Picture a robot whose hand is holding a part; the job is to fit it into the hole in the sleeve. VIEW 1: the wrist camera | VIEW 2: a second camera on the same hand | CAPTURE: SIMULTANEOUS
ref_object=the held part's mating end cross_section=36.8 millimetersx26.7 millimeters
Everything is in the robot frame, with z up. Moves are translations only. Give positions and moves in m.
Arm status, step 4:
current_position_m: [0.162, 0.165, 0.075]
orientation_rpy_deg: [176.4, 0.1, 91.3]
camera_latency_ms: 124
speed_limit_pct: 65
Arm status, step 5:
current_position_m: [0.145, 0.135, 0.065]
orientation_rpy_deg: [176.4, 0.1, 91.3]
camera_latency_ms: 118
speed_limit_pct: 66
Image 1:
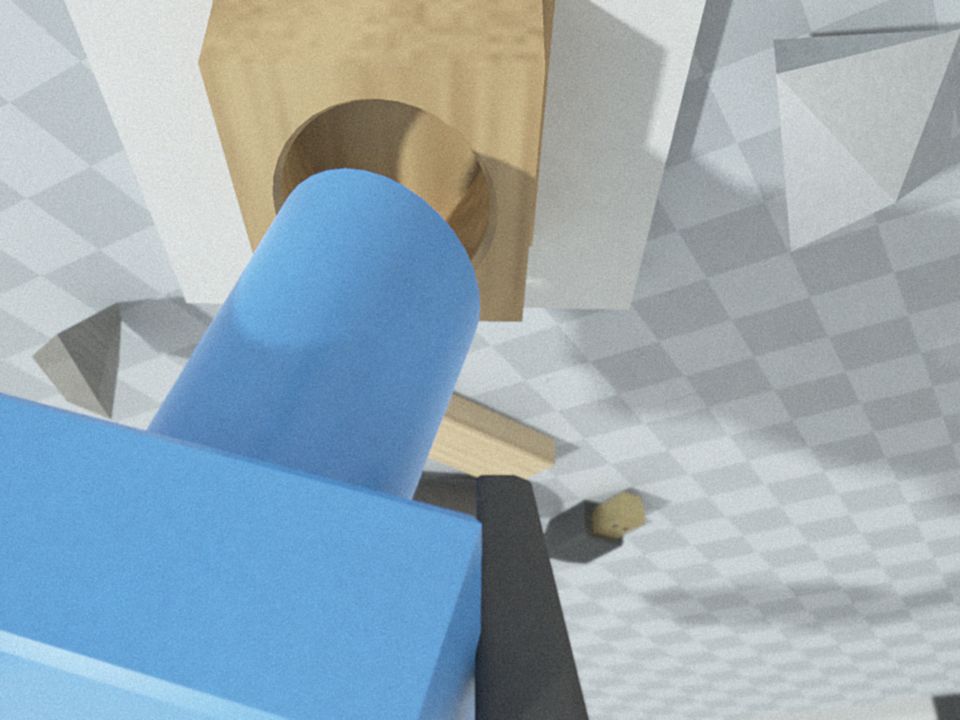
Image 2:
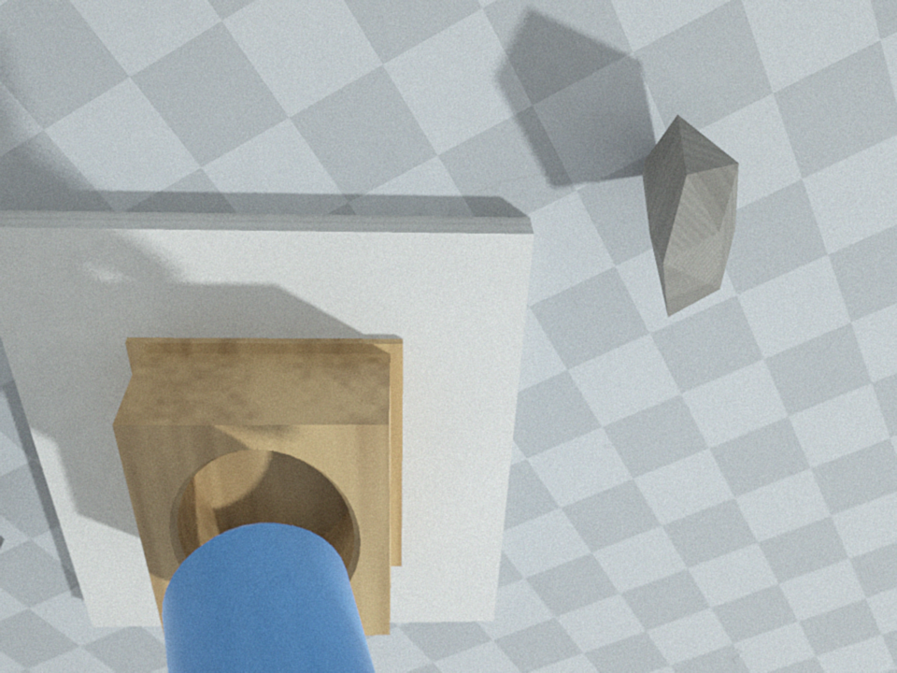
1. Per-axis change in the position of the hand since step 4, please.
[-0.017, -0.030, -0.010]
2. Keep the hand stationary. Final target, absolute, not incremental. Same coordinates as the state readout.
[0.145, 0.135, 0.065]
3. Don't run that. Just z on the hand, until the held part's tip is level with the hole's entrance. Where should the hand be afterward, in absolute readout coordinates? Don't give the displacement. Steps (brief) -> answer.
Now at [0.145, 0.135, 0.065]
Move by [0.000, 0.000, -0.011]
x: 0.145 + 0.000 = 0.145
y: 0.135 + 0.000 = 0.135
z: 0.065 - 0.011 = 0.054
Answer: [0.145, 0.135, 0.054]
